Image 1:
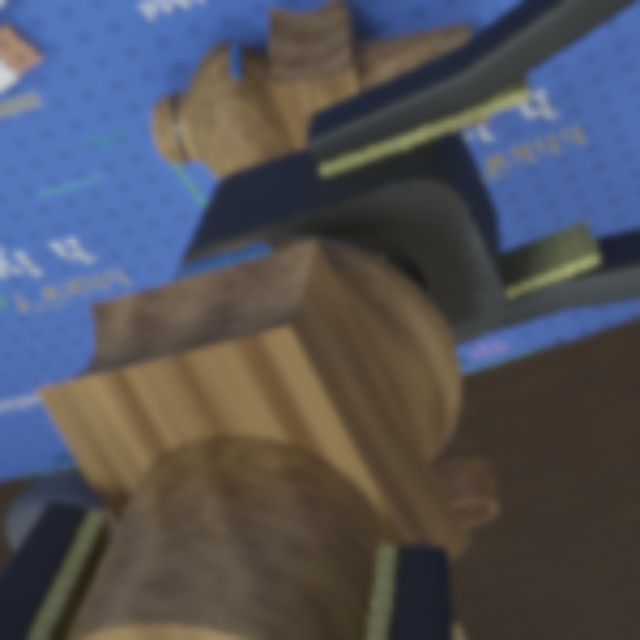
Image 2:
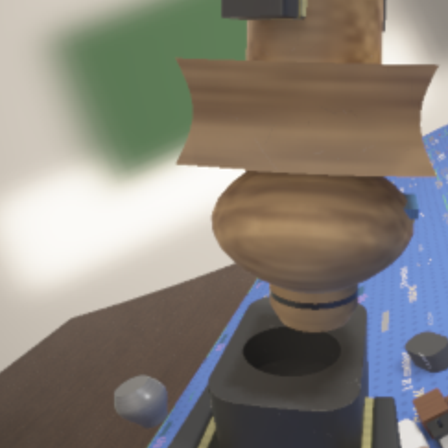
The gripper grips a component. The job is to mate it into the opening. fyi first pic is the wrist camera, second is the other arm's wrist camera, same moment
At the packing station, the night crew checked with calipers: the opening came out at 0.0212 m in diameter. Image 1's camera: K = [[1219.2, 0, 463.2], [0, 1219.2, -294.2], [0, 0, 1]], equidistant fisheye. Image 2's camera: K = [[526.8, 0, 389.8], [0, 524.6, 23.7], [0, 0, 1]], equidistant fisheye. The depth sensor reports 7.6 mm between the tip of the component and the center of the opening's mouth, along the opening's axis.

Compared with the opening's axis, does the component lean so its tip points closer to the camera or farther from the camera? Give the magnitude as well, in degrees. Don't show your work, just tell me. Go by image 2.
Closer, 2 degrees
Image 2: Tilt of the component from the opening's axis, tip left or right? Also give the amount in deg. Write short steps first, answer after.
Tip at (314, 315)
50 mm back along its center line: (313, 86)
If it were straight, that would be at (307, 87)
The difference has a component of 6.0 px right
At about 5.05 px/mm, that's 6.0 / 5.05 = 1.2 mm
Its rear end leans asin(1.2 / 50) = 1° that way, so its tip points left
Answer: Left, 1 degree
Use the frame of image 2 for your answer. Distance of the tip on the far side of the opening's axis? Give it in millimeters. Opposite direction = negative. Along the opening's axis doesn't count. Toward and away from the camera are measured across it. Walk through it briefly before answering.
Image 2: tip at (314, 315), opening at (291, 349)
Image 1: tip at (322, 298), opening at (356, 295)
Let g be the gap along the axis, d the offset away from image 2's camera, and s the offset to the right in image 2
s ≈ 5.4 mm
In image 2 it looks 7.3 mm out along the axis: 0.84 g + 0.54 d - 0.01 s = 7.3
In image 1 it looks -4.9 mm across the axis (right is positive): -0.76 d - 0.65 s = -4.9
Solving: g = 7.6 mm, d = 1.8 mm
Answer: 1.8
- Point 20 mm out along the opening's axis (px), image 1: (347, 363)
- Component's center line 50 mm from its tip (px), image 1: (263, 506)
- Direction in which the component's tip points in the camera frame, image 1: [0.02, -0.02, 1.00]
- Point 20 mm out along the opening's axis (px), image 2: (286, 269)
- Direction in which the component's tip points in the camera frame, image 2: [-0.02, 1.00, -0.08]
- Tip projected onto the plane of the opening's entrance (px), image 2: (316, 344)
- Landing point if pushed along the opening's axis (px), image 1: (326, 274)
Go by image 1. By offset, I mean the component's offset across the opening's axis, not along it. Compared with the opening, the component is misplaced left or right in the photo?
Left
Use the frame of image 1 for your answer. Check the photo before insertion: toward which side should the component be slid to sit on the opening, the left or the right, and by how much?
The right, 5.0 mm
